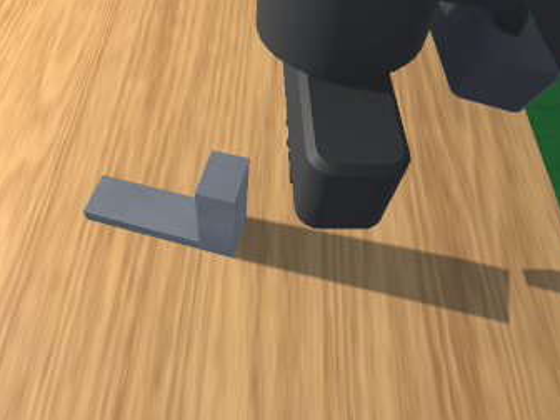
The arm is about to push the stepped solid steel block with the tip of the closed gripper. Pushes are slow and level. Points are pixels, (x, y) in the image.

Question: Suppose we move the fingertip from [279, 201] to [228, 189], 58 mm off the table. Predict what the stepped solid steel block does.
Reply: It slides along with almost no turn.
